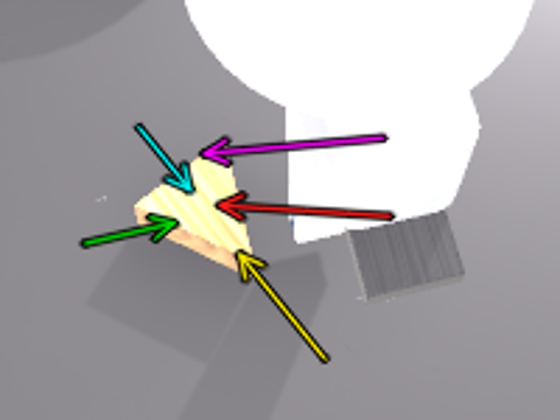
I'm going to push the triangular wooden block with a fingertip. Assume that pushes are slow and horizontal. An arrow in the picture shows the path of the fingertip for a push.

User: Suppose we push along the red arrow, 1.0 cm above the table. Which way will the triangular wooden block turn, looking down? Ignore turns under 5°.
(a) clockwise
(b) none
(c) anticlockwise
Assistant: b
